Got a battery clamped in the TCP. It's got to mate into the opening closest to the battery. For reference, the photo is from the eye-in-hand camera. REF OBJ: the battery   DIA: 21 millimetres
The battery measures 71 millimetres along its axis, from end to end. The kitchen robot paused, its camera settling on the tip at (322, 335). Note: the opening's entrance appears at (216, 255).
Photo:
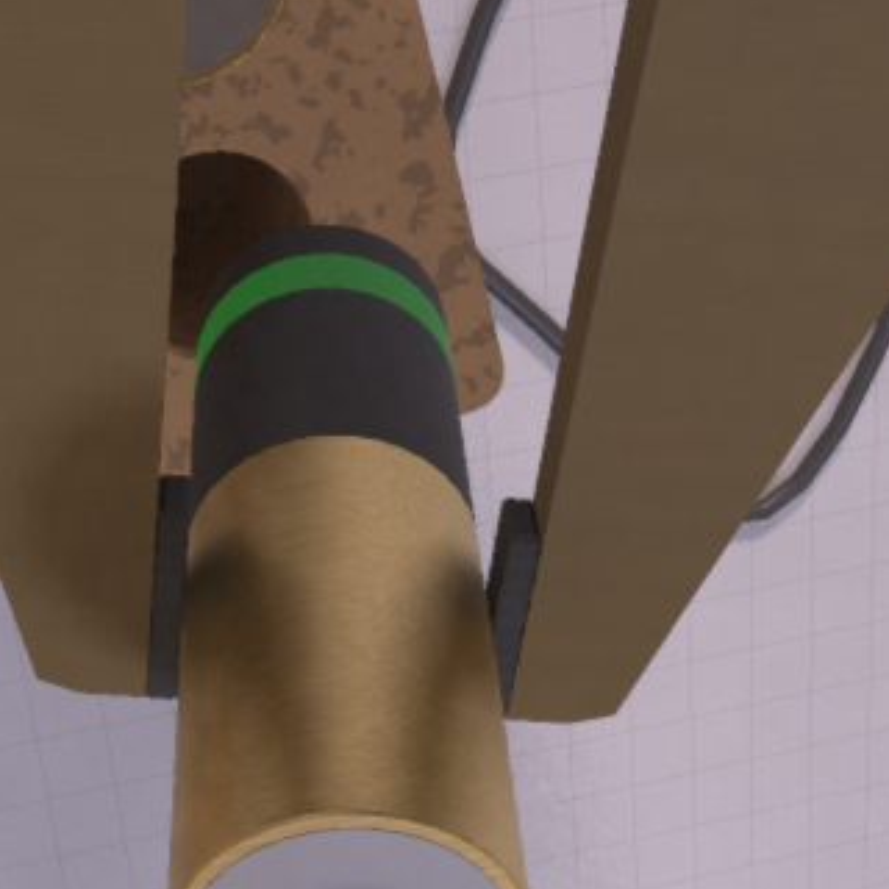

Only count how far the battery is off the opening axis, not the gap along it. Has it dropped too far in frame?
No

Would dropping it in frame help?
Yes

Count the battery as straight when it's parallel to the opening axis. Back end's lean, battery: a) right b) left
b

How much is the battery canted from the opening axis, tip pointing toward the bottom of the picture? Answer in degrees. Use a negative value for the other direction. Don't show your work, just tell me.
-12

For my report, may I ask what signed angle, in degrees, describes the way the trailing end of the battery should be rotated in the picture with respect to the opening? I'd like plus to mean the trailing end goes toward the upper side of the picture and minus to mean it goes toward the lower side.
+12°

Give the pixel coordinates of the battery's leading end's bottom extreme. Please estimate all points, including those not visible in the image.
(320, 440)

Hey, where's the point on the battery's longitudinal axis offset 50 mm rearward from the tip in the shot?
(339, 721)

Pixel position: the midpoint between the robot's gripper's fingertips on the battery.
(325, 690)

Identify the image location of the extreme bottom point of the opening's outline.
(218, 354)

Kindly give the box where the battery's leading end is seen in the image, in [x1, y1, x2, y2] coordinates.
[198, 223, 446, 439]

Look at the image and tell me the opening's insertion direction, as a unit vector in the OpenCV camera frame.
[-0.22, -0.41, 0.88]

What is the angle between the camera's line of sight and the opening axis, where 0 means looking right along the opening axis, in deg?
19°

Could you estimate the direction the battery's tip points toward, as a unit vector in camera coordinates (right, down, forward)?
[0.00, -0.61, 0.80]

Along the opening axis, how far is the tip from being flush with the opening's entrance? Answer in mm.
44.1 mm

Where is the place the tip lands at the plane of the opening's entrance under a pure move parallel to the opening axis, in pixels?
(218, 210)

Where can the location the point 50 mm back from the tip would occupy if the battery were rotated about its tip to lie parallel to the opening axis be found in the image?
(517, 570)
